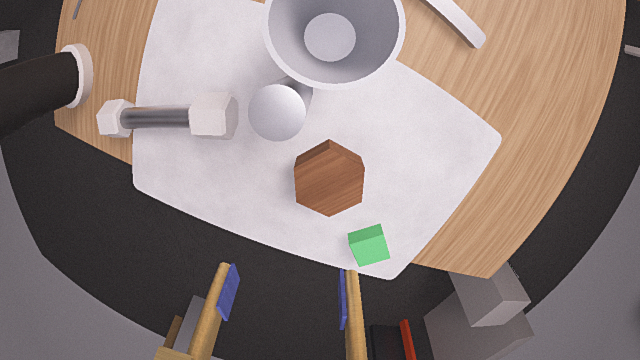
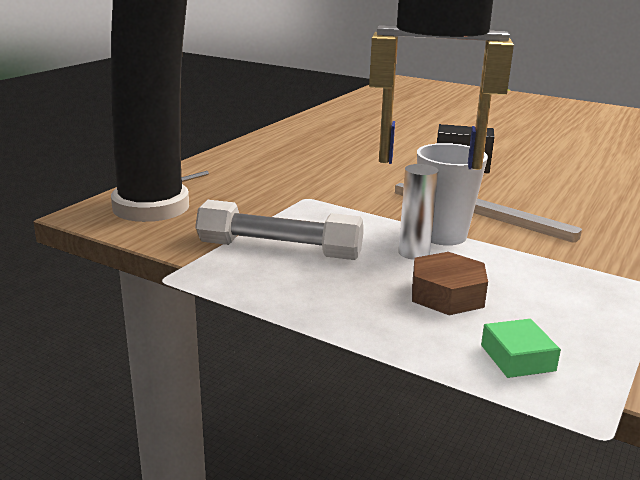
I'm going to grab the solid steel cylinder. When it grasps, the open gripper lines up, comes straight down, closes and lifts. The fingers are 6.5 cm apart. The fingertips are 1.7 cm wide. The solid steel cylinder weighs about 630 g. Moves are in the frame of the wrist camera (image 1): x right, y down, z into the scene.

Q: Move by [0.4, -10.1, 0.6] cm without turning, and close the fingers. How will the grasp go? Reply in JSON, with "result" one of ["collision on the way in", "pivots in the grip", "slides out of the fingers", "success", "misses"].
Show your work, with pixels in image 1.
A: Open fingertips: [243, 115] and [344, 114]
Their height above the table: 7.6 cm
Way in: clear.
The fingers overlap it by 1.8 cm from their tips.
Width at the pads: 3.4 cm
Once gripped, the pads press on it head-on.
Weight: about 630 g
Center of mass: [288, 99], 0.5 cm horizontally from the middle of where it's gripped
The pads can hold that.
Answer: {"result": "success"}
